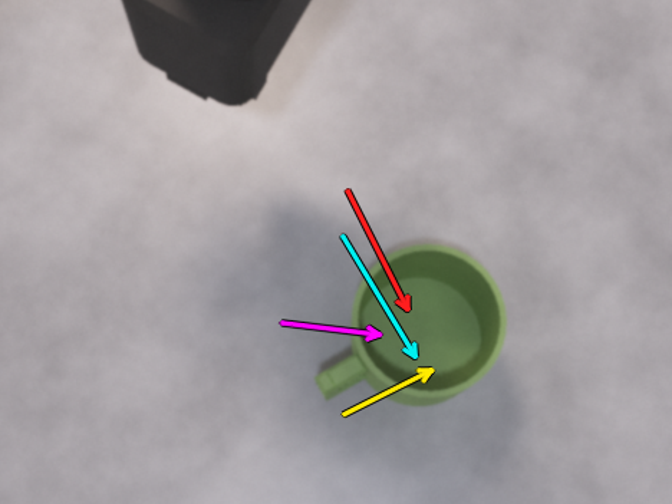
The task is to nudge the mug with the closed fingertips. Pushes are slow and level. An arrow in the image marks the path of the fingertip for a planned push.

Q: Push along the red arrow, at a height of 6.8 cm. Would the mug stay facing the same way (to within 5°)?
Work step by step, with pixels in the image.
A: The push goes from [347, 191] to [407, 309].
In the image, it goes mostly down.
The center of mass is at [414, 336]. Projected to the push's height, it's at [419, 327].
The push's line passes through the center of mass.
Pushing down, through the center of mass, slides it with almost no turn.
Answer: Yes
